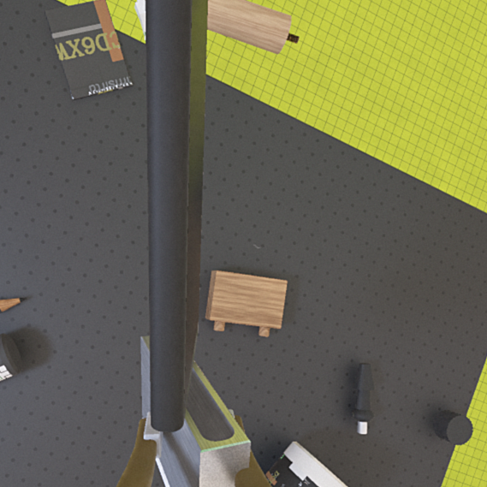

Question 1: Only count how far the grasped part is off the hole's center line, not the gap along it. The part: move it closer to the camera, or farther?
Farther

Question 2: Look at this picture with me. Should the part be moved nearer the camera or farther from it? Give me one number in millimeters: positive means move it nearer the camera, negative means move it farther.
-3 mm

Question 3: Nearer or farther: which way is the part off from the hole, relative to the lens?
Nearer

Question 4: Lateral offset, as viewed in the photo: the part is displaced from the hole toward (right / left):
Left

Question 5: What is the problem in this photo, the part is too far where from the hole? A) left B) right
A

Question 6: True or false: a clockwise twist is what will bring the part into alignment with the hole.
False

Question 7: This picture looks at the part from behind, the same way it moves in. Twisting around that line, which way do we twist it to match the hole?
Counterclockwise.
